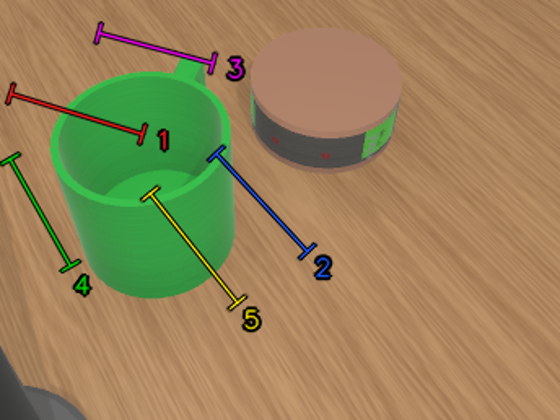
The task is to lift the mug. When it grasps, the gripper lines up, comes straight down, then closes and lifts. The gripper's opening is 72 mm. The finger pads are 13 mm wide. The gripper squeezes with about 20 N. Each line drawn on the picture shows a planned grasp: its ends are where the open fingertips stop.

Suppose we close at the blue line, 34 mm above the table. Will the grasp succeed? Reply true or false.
false
